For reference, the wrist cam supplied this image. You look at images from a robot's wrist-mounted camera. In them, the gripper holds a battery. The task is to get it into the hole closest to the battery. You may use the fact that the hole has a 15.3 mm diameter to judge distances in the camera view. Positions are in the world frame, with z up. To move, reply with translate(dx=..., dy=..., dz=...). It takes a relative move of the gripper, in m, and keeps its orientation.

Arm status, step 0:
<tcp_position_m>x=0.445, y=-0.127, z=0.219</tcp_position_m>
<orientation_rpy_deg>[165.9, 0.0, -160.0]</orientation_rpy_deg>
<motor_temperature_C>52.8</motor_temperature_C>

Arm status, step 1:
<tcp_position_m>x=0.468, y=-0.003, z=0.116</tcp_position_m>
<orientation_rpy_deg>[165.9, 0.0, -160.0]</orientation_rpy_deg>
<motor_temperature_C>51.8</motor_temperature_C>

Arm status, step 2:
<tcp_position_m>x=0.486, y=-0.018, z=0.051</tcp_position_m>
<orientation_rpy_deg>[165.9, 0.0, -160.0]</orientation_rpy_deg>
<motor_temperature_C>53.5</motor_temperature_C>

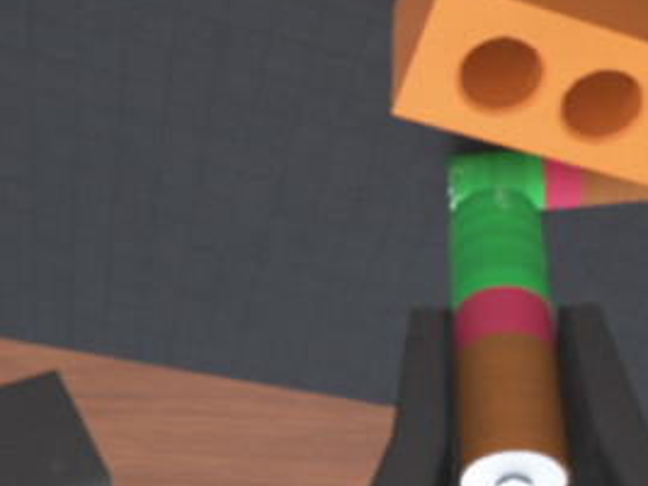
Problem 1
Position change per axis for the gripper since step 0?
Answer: x=0.041, y=0.109, z=-0.168

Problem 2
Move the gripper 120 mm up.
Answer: translate(dx=0.000, dy=0.000, dz=0.120)

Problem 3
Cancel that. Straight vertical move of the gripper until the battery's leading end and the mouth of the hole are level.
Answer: translate(dx=0.000, dy=0.000, dz=-0.037)
